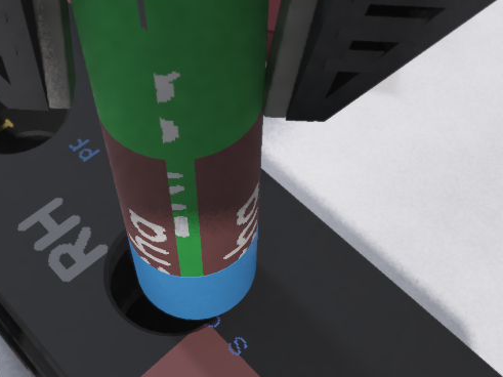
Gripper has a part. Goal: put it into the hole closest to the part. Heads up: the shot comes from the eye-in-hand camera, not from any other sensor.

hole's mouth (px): [171, 270]
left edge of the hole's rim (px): [108, 270]
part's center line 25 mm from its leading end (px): [187, 174]
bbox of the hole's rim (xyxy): [107, 215, 234, 331]
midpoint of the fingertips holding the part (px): [168, 99]
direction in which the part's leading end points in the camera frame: [0.04, 0.61, 0.79]
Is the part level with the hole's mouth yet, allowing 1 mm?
no
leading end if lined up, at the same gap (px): [171, 254]
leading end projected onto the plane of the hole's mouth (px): [195, 279]
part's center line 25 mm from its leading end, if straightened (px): [199, 172]
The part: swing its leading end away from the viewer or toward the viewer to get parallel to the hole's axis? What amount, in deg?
1° toward
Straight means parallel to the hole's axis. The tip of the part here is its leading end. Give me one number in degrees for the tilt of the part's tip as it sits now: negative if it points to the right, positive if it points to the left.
-3°
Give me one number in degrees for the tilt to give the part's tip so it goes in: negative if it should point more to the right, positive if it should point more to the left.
+3°
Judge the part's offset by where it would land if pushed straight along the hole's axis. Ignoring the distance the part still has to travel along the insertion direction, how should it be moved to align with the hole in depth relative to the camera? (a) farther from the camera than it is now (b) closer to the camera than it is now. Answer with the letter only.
a
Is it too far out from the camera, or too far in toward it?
Too far in toward the camera, 1.5 mm.
